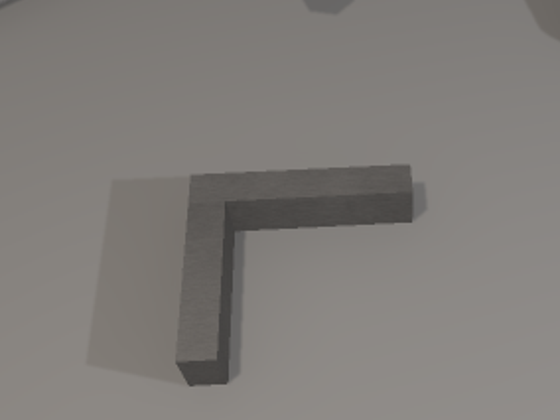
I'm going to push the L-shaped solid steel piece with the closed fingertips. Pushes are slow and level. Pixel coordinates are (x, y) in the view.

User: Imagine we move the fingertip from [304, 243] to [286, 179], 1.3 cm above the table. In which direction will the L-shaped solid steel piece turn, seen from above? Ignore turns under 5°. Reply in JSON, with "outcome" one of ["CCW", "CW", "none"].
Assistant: {"outcome": "CCW"}

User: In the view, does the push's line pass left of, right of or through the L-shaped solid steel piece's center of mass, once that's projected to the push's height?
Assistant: Right of it
